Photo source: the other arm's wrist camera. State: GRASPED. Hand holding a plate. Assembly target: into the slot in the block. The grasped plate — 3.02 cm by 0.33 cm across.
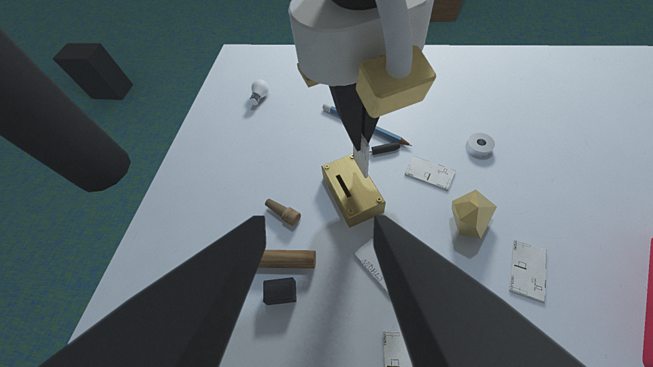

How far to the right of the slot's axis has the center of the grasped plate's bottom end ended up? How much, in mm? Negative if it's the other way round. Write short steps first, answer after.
Tip at (360, 167), slot at (343, 185)
Gap along the axis ≈ 19.8 mm
Pushed straight in, it lands at (360, 177)
Its miss has a component of 16.9 px to the right
Scale that way ≈ 0.87 px/mm
Offset = 16.9 / 0.87 = 19.4 mm
So: 19.4
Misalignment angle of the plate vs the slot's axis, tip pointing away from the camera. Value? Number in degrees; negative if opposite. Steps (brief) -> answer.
If it were straight, the plate would be seen about 35° from end-on
It's seen about 35° from end-on
Its rear end leans 35 - 35 = 0°
So: 0
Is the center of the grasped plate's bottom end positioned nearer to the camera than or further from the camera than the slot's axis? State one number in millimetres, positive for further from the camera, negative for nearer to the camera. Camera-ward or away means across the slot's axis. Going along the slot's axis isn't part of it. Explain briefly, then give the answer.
Tip at (360, 167), slot at (343, 185)
Gap along the axis ≈ 19.8 mm
Pushed straight in, it lands at (360, 177)
Its miss has a component of 7.9 px further from the camera
Scale that way ≈ 0.74 px/mm
Offset = 7.9 / 0.74 = 10.7 mm
So: 10.7
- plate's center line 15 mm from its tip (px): (360, 159)
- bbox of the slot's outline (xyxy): [335, 174, 351, 197]
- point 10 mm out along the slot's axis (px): (343, 181)
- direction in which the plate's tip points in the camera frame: [0.09, 0.53, 0.85]
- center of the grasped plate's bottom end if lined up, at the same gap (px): (342, 176)
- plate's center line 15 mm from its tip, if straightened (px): (360, 159)
